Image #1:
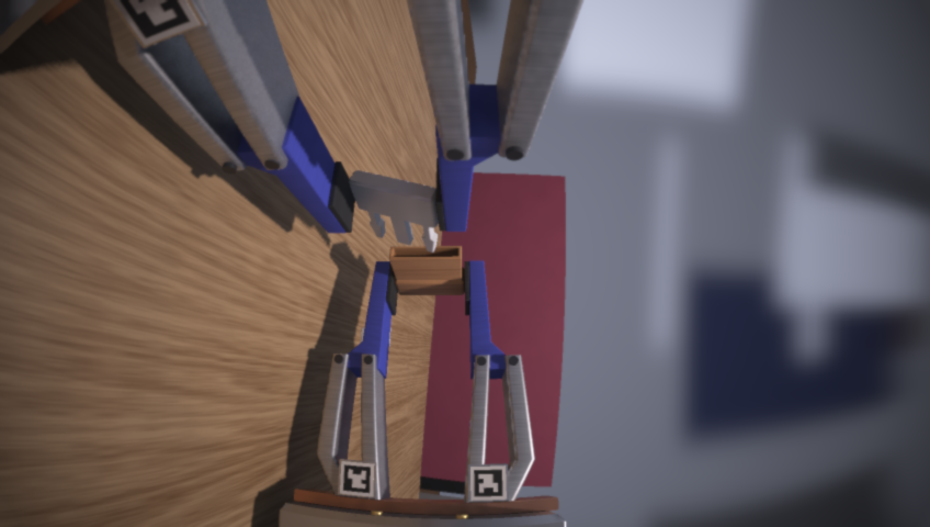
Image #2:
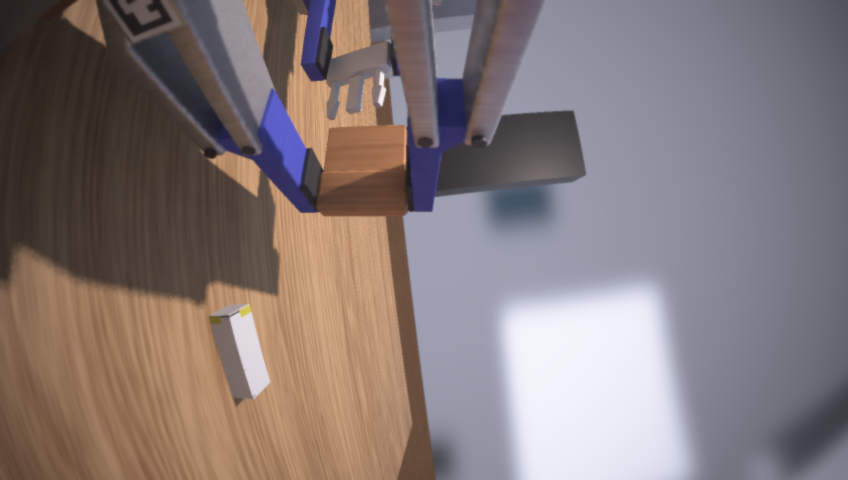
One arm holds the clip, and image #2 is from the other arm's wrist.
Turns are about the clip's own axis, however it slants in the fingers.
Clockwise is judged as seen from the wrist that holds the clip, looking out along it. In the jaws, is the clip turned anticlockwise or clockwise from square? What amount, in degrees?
18° clockwise

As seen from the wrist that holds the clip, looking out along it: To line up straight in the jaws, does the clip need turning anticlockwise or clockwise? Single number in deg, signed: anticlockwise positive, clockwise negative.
18

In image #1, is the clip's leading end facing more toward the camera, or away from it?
Away
